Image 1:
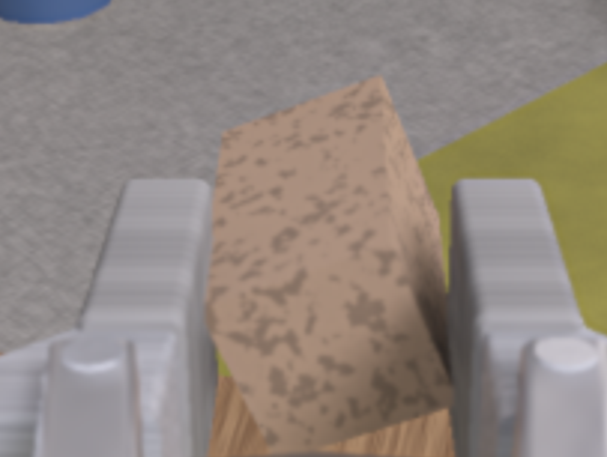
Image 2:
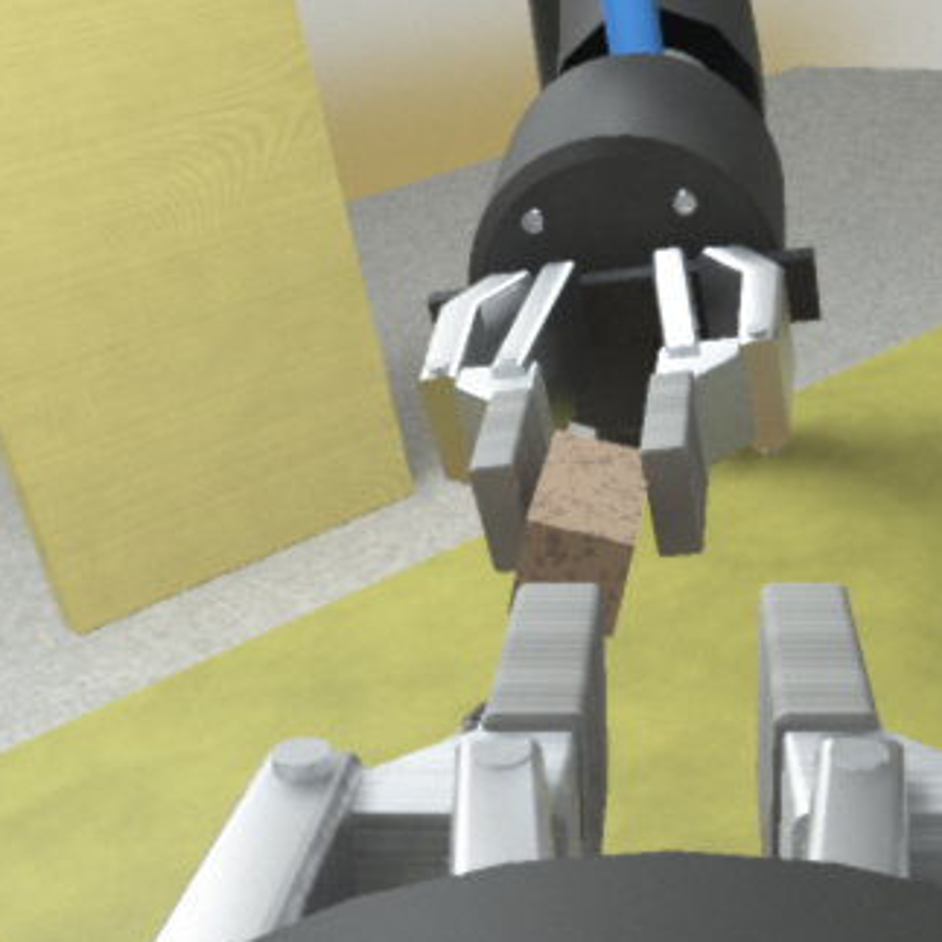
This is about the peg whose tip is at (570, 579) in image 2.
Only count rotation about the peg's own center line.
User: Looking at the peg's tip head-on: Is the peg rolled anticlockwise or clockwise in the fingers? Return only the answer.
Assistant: Clockwise
